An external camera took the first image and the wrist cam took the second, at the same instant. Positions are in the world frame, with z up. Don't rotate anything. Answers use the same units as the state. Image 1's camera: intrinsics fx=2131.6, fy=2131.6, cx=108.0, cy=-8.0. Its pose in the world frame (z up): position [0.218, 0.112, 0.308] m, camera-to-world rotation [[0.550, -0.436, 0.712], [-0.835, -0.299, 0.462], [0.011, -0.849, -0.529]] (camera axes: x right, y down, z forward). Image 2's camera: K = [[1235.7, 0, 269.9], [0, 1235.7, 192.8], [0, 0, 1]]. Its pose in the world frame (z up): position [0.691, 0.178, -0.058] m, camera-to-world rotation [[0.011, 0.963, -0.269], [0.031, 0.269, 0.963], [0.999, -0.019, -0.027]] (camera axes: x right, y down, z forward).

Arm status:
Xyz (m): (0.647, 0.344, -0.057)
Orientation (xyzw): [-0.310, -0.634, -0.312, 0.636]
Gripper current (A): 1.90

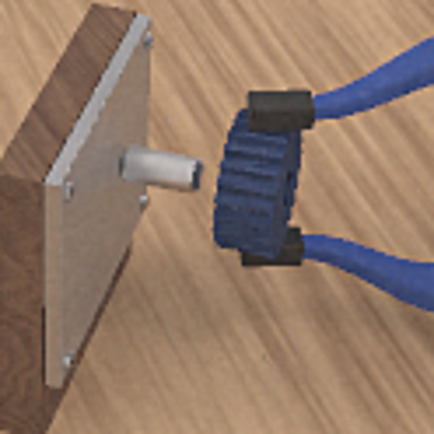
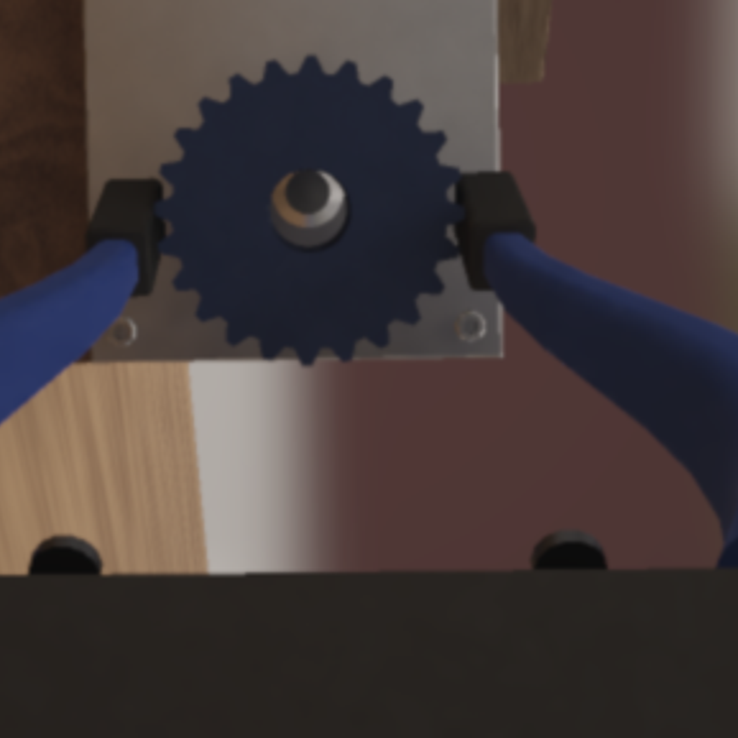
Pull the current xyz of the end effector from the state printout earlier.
(0.647, 0.344, -0.057)

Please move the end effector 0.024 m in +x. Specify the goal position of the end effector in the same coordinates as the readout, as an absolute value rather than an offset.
(0.671, 0.344, -0.057)
